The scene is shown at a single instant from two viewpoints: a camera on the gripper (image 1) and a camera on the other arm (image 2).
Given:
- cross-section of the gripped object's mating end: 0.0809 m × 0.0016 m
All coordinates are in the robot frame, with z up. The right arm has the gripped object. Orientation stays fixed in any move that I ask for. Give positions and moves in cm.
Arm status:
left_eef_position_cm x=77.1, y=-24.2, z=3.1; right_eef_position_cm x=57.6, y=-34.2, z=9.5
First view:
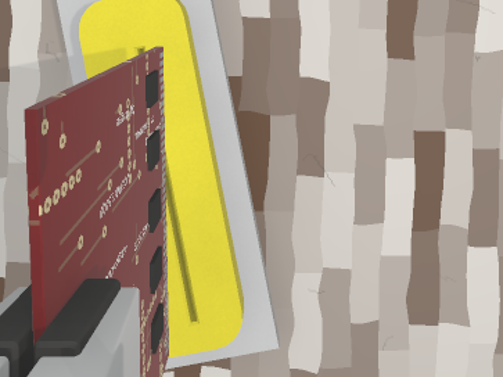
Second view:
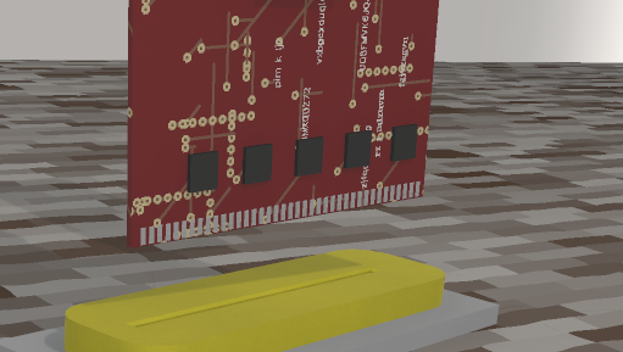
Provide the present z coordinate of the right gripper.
9.5
